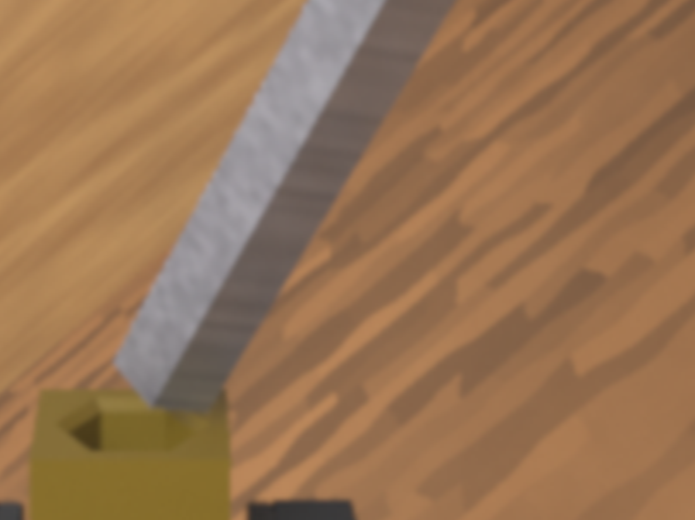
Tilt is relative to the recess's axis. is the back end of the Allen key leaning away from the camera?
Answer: no

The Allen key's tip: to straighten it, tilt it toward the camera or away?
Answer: Toward, by 27°.

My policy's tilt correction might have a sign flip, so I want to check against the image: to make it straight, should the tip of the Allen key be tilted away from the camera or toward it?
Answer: The tip should be tilted toward the camera.

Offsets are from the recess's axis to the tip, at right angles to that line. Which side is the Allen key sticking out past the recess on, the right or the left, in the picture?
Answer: right

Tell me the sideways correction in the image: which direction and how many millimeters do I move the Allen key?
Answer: Left, 2 mm

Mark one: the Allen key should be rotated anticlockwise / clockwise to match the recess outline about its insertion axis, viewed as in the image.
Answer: clockwise

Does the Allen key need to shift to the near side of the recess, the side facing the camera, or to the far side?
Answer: near

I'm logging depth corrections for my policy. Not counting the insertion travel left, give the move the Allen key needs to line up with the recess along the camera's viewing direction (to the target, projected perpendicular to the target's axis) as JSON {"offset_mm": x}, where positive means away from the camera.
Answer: {"offset_mm": -2}

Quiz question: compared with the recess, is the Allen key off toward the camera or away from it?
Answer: Away from it

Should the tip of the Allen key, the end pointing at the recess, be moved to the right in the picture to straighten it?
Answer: Yes

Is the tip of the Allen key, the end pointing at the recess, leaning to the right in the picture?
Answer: No
